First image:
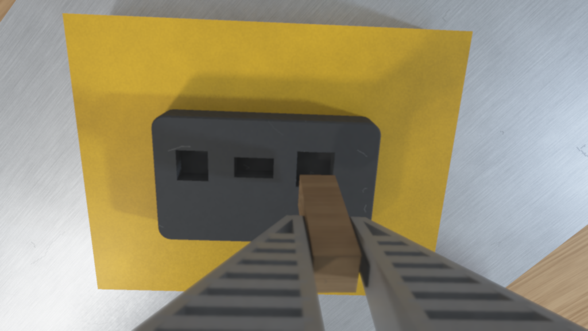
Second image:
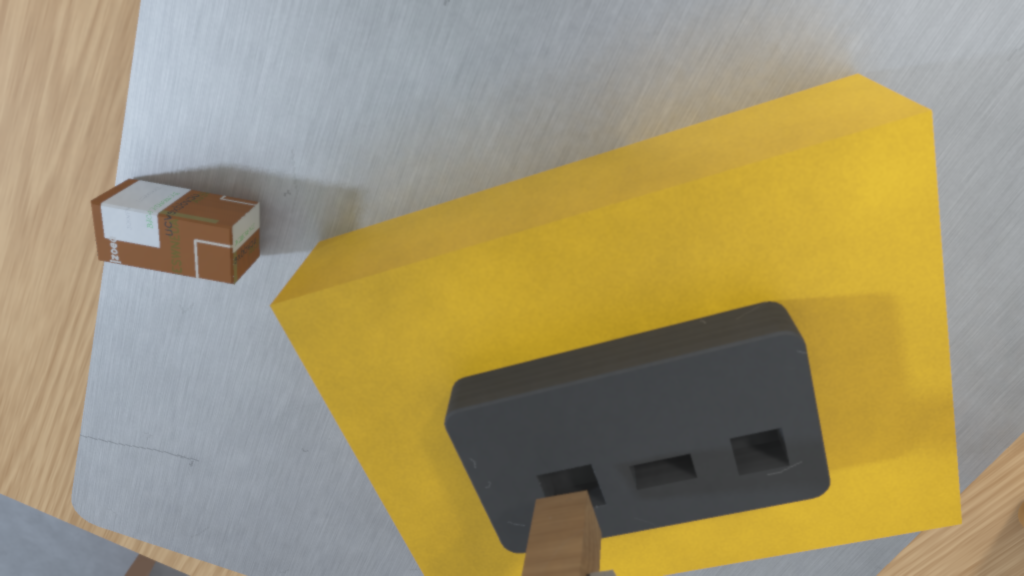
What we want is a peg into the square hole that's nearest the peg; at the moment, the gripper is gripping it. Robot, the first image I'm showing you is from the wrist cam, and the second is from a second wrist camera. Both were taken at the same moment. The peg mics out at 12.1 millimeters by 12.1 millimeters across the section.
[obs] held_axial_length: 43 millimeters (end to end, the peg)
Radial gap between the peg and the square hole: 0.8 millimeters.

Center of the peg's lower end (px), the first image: [316, 189]
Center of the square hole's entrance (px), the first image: [314, 169]
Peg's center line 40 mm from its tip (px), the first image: [333, 267]
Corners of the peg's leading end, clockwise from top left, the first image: [299, 174], [334, 174], [331, 204], [298, 204]
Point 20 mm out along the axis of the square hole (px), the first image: [319, 189]
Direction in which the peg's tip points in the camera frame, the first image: [-0.06, -0.44, 0.89]
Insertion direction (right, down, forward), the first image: [-0.02, -0.30, 0.95]
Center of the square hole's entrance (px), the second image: [572, 490]
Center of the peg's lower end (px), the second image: [569, 515]
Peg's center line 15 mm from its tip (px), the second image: [563, 562]
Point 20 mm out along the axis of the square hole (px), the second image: [573, 556]
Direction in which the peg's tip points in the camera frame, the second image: [0.16, -0.35, 0.92]
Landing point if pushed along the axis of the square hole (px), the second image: [568, 480]
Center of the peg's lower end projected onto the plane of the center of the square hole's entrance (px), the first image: [313, 178]
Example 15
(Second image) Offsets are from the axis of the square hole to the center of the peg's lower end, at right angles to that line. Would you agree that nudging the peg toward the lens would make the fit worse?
Yes
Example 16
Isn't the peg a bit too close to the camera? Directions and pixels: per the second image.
Yes
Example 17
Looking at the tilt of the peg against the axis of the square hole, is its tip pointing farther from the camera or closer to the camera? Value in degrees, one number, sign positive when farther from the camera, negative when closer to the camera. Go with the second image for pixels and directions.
7
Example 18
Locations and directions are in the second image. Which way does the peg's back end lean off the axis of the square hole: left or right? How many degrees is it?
Left, 5°
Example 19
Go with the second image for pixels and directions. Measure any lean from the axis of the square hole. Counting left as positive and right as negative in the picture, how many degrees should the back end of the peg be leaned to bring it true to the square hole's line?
-5°
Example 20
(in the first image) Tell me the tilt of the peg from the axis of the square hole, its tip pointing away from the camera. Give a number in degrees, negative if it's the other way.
-9
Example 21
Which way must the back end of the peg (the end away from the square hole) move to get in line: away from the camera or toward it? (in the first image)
Toward it
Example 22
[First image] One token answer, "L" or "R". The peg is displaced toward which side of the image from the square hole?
L
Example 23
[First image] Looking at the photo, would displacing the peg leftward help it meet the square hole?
No
